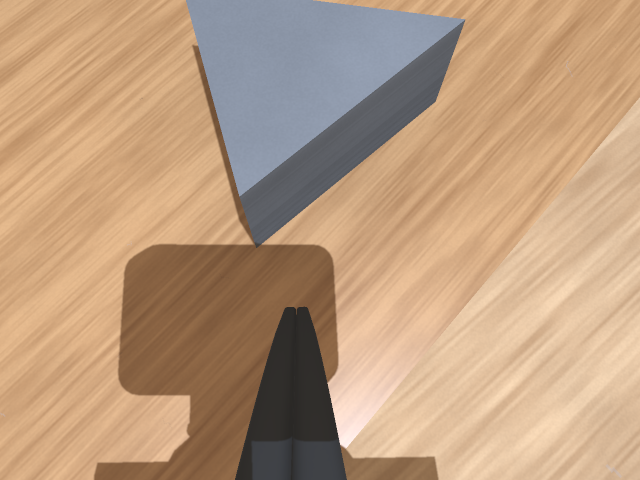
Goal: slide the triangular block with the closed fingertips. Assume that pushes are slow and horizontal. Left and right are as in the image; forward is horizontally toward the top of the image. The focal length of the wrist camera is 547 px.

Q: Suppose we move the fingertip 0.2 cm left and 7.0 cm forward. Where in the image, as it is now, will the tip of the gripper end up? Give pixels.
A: (295, 89)

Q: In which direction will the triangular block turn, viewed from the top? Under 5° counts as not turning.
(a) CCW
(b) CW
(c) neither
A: b

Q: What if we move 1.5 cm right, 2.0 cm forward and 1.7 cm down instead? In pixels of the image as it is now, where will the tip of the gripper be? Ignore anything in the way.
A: (351, 269)

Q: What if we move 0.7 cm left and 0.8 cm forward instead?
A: (271, 294)

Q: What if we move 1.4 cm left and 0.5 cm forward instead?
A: (240, 307)
